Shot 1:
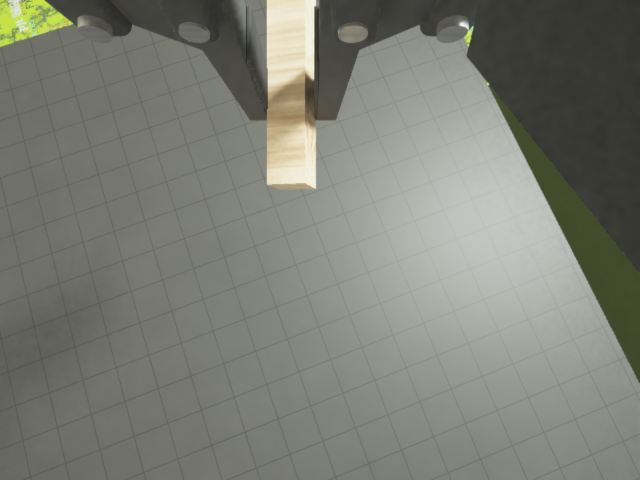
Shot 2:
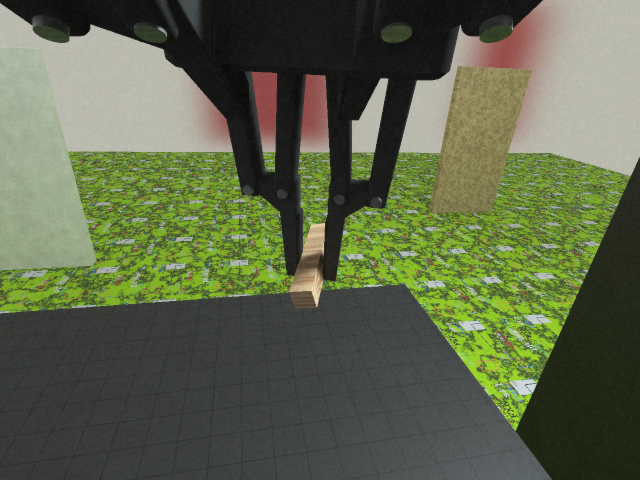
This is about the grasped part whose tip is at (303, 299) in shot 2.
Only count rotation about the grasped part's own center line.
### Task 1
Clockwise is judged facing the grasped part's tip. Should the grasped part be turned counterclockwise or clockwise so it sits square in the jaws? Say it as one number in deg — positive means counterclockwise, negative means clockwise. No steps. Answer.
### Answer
-15

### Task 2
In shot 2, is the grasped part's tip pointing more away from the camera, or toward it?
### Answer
Toward
